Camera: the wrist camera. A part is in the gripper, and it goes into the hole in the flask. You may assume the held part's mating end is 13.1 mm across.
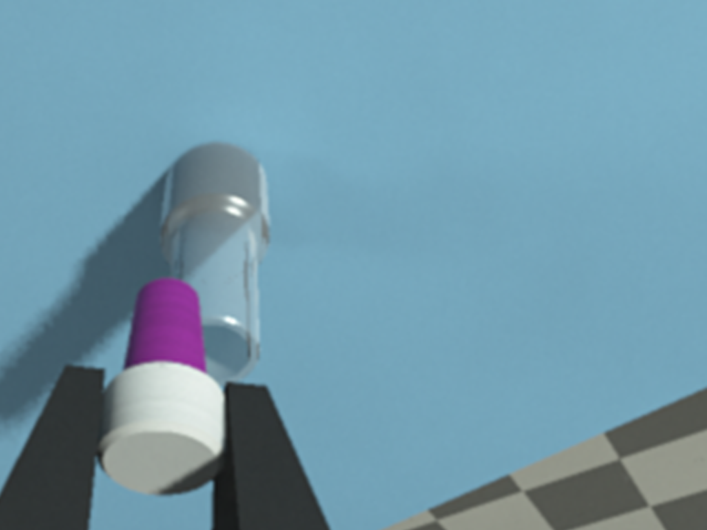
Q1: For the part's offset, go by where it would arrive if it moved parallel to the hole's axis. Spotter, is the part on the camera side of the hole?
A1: Yes
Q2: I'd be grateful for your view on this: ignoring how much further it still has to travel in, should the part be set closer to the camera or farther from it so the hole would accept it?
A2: farther
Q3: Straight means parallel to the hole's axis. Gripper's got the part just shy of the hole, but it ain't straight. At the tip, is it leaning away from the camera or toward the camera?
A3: Toward
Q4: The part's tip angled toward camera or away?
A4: toward
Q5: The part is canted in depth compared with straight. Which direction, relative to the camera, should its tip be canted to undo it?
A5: Away from the camera
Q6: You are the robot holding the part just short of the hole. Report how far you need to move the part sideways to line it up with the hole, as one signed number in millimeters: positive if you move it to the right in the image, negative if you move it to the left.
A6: +8.1 mm
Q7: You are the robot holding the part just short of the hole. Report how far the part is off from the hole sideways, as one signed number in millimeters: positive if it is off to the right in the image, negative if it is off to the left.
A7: -8.1 mm
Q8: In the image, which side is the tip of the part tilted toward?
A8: Left
